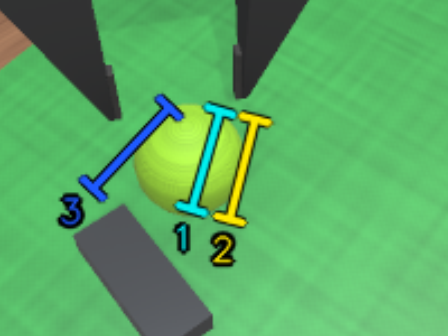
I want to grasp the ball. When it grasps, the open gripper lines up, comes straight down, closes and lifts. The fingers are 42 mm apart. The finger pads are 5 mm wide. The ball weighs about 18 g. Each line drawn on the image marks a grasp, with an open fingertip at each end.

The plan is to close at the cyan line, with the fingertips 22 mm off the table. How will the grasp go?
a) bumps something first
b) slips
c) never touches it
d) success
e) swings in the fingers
d
